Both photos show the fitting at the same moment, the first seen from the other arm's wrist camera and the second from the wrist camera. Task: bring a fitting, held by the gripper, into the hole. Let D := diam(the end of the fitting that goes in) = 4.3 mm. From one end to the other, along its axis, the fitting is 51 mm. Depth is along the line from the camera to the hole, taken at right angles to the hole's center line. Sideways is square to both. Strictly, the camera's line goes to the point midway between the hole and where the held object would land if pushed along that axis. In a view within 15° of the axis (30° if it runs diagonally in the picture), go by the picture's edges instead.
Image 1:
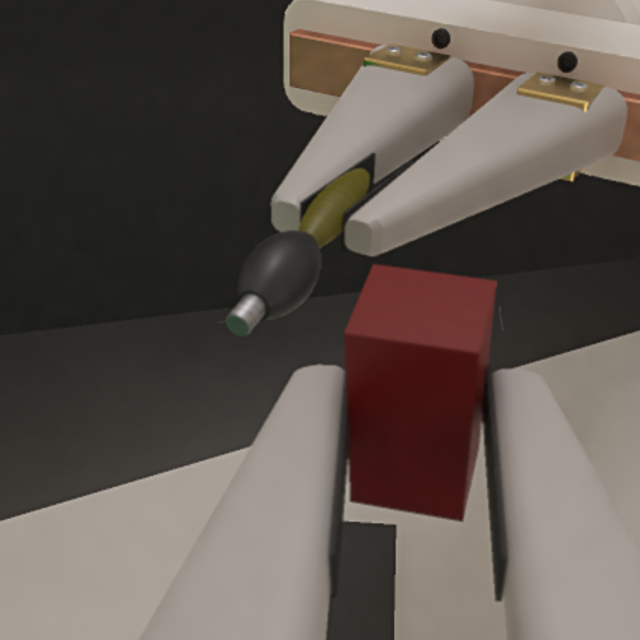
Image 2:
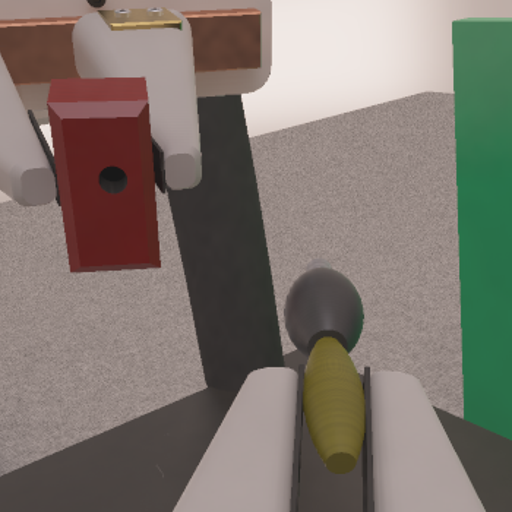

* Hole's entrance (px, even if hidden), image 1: [425, 338]
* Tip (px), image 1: [237, 325]
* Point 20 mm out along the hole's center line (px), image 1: [451, 256]
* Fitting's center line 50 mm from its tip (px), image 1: [359, 178]
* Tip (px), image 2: [318, 269]
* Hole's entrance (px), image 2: [113, 180]
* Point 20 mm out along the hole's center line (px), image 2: [113, 229]
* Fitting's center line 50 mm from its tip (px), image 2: [340, 457]
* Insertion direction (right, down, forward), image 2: [-0.19, -0.55, 0.81]
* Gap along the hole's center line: 12 mm
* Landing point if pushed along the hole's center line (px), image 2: [305, 240]
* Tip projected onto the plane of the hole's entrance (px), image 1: [211, 372]
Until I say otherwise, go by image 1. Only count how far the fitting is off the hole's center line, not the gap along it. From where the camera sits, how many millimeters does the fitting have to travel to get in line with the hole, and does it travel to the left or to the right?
25 mm, to the right
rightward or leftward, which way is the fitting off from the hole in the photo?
leftward
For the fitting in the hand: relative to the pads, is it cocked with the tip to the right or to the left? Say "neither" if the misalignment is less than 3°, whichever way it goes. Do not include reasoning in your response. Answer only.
Right
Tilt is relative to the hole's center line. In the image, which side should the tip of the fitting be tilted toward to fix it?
Right
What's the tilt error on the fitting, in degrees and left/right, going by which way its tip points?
8° left
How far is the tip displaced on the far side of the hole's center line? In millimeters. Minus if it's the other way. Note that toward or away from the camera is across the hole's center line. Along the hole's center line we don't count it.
23
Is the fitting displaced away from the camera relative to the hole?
Yes
